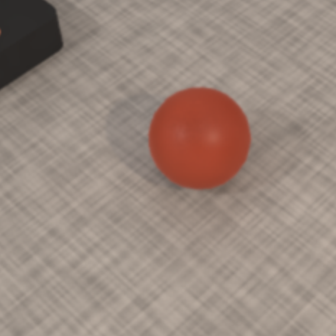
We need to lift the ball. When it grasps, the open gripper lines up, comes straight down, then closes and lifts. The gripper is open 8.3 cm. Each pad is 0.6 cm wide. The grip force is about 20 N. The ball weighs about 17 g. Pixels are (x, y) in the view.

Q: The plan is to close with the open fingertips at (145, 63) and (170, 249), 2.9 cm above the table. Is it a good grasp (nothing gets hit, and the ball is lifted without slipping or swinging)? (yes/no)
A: no
